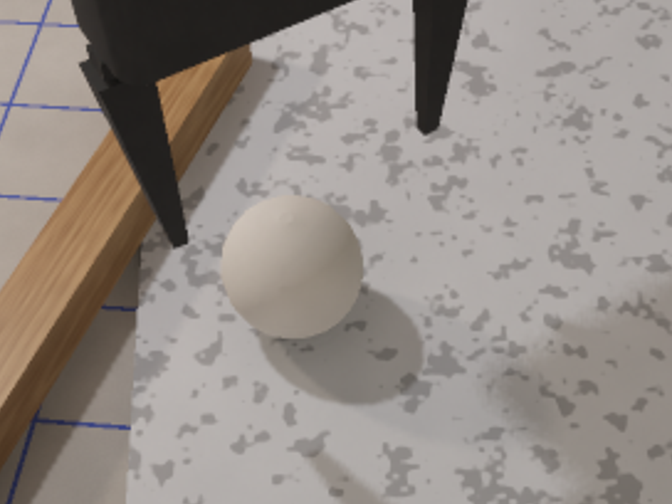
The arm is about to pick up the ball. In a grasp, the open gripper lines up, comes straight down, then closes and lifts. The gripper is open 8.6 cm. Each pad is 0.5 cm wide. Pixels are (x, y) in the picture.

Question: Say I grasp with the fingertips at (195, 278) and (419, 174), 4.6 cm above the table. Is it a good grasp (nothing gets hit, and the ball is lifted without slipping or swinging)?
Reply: No.
